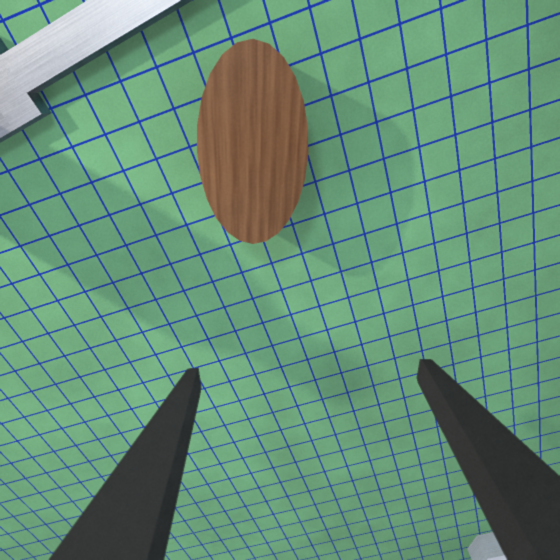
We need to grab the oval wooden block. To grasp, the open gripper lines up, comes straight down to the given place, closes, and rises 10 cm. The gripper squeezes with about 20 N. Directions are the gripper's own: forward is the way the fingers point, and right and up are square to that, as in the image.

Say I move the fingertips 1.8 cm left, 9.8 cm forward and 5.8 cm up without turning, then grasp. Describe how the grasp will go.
It's held firmly, and lifts cleanly.

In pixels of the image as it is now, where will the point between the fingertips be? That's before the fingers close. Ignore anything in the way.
(253, 146)
